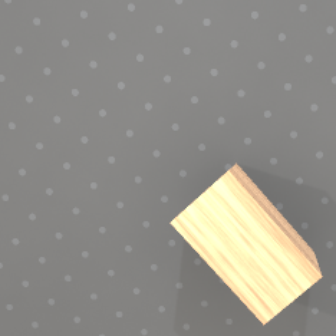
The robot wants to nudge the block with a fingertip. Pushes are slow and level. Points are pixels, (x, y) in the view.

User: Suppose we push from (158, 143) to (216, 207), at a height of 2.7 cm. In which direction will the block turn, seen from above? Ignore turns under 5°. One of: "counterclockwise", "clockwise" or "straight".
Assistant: straight
